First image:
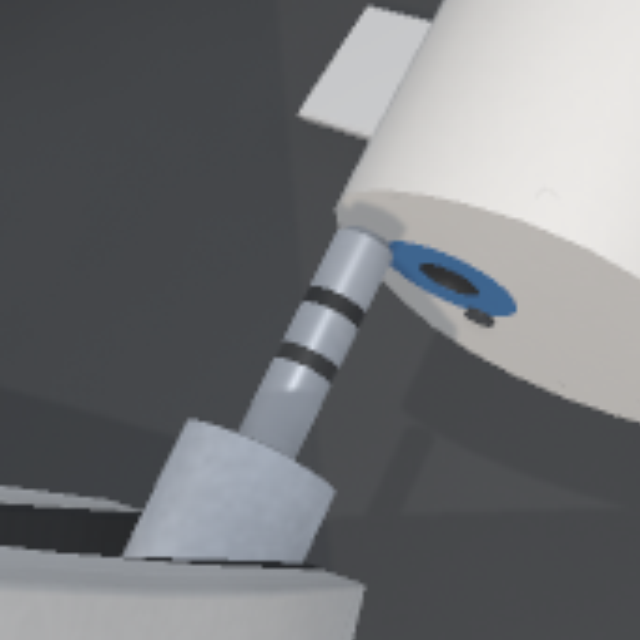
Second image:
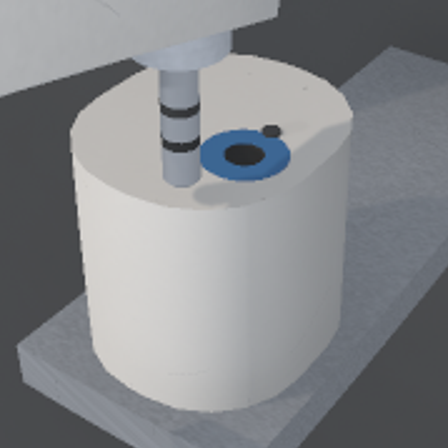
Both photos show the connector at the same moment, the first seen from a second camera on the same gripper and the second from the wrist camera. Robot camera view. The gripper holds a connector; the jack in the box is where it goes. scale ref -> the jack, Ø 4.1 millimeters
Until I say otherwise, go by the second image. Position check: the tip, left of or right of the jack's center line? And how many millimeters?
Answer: left, 5.9 mm

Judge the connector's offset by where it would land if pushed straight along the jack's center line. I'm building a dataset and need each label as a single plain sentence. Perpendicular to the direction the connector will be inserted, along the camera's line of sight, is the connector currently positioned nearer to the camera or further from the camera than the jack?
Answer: It is positioned nearer to the camera.

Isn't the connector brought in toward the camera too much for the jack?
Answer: Yes
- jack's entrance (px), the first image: x=449, y=279
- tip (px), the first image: x=369, y=236
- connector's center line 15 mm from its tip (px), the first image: x=252, y=474
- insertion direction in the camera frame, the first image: [0.41, -0.90, 0.14]
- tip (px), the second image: x=182, y=180
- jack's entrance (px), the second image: x=244, y=154
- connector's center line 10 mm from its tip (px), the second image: x=179, y=85
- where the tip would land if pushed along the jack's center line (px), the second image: x=182, y=199
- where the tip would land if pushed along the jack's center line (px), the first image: x=385, y=204

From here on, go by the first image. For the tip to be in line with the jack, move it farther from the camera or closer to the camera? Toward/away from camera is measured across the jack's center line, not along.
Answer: farther

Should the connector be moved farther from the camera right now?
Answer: Yes

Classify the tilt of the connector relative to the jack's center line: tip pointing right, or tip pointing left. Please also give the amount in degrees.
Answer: 0°
